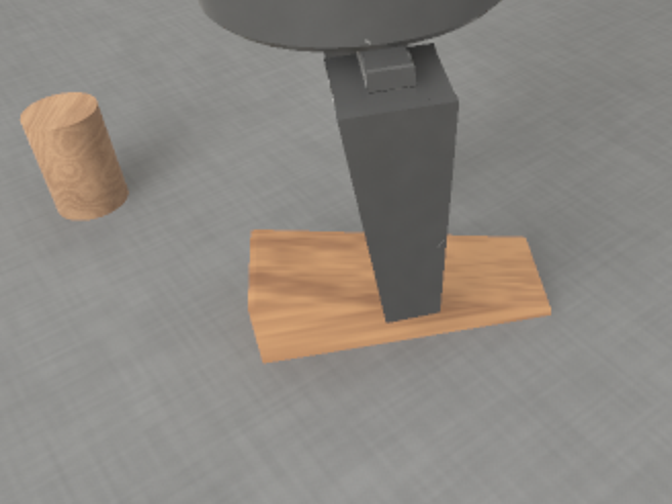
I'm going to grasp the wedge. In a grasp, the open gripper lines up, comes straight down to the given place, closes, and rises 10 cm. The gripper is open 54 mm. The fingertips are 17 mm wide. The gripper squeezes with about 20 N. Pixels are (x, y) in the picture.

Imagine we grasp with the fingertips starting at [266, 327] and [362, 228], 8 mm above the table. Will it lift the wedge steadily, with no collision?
No.
